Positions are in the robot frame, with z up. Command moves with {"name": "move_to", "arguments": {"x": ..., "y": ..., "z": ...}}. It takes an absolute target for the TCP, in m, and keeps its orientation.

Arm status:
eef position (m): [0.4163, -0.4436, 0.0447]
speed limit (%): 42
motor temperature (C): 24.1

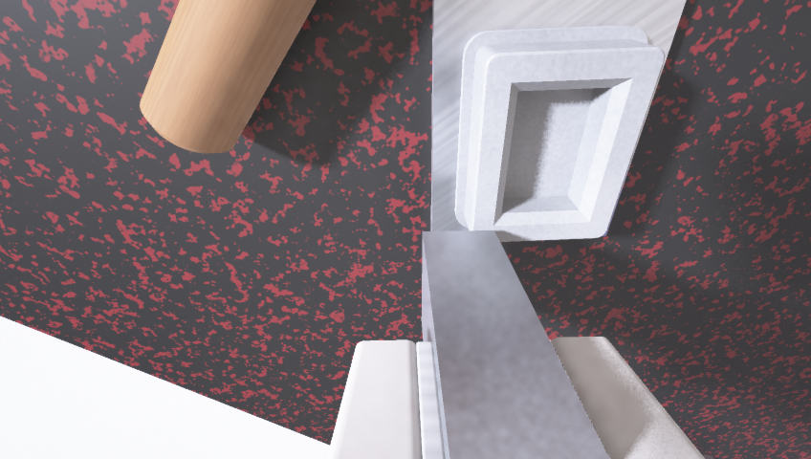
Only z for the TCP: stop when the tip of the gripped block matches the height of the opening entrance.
{"name": "move_to", "arguments": {"x": 0.4163, "y": -0.4436, "z": 0.0414}}
